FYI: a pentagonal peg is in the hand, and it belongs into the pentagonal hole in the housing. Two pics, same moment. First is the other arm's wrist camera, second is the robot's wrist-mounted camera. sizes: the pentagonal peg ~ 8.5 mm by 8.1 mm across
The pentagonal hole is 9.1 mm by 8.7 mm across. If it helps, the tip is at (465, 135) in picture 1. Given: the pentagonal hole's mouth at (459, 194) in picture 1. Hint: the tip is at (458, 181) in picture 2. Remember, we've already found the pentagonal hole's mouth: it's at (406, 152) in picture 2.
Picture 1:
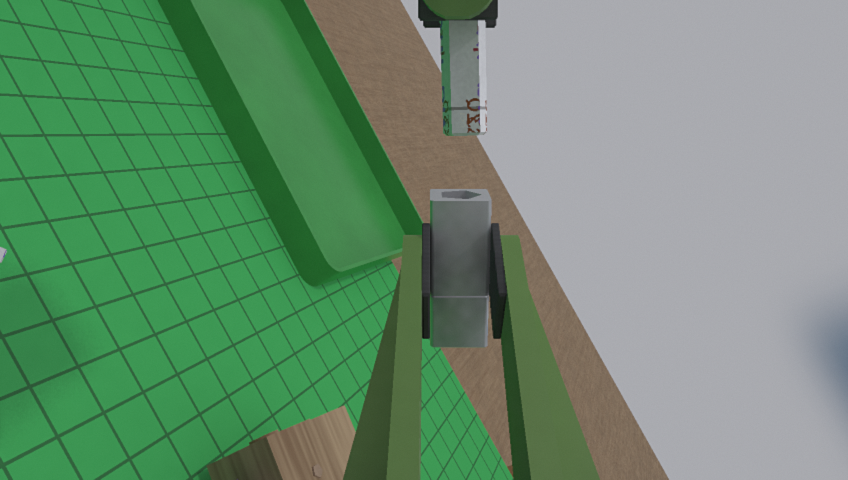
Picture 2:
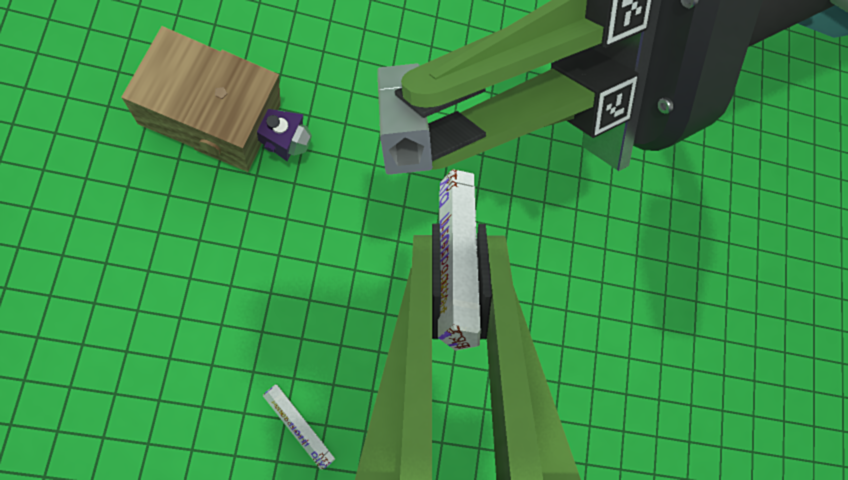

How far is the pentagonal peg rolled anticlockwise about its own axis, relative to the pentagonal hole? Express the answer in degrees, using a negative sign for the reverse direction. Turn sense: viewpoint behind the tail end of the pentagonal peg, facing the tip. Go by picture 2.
17
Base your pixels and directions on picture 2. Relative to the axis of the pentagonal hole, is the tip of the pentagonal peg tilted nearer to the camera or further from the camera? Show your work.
Tip at (458, 181)
30 mm back along its center line: (460, 277)
If it were straight, that would be at (475, 273)
The difference has a component of 3.1 px further from the camera
At about 3.25 px/mm, that's 3.1 / 3.25 = 1.0 mm
Its tail end leans asin(1.0 / 30) = 2° that way, so its tip points nearer to the camera
Answer: nearer
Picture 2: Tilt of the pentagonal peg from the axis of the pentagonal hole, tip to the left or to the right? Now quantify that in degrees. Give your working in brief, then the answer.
Tip at (458, 181)
30 mm back along its center line: (460, 277)
If it were straight, that would be at (475, 273)
The difference has a component of 15.4 px to the left
At about 4.87 px/mm, that's 15.4 / 4.87 = 3.2 mm
Its tail end leans asin(3.2 / 30) = 6° that way, so its tip points to the right
Answer: 6° right
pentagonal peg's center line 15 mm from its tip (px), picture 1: (463, 53)
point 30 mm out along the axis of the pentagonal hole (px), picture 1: (461, 48)
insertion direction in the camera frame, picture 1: [0.00, 0.96, 0.29]
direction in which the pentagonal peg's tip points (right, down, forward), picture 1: [0.04, 0.98, 0.19]
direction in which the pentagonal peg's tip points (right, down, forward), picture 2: [0.02, -0.74, 0.68]
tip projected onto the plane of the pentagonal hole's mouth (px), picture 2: (452, 146)
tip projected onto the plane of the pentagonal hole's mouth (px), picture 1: (464, 206)
